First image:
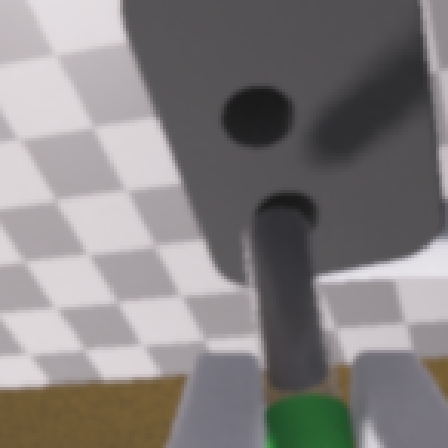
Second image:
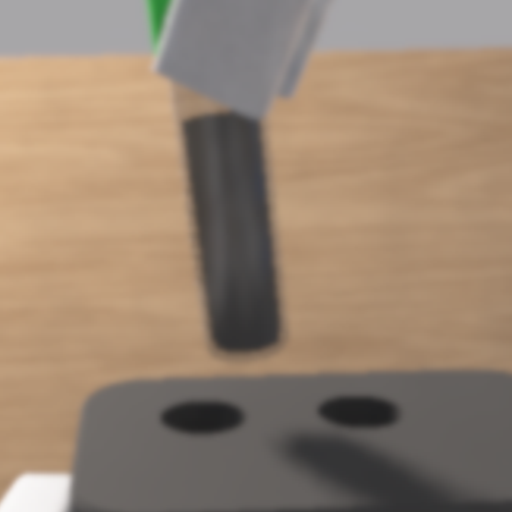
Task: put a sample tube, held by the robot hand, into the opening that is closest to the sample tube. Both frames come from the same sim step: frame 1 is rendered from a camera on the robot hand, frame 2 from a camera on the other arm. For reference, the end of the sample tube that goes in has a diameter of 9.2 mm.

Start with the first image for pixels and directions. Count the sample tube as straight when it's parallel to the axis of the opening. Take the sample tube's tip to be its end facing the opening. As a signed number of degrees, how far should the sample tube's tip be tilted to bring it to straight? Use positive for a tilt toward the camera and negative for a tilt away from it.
-6°

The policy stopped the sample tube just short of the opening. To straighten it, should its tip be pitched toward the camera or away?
Its tip should be pitched away from the camera.

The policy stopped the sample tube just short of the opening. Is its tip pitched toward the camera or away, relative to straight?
Its tip is pitched toward the camera.

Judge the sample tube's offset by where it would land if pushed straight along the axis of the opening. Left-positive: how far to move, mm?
-1.5 mm

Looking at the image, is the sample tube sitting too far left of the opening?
Yes

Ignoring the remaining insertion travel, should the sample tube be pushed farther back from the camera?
Yes.

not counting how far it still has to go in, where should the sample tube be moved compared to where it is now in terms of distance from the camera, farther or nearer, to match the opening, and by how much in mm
farther, 5.0 mm

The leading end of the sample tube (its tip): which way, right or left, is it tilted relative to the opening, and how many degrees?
Left, 2°
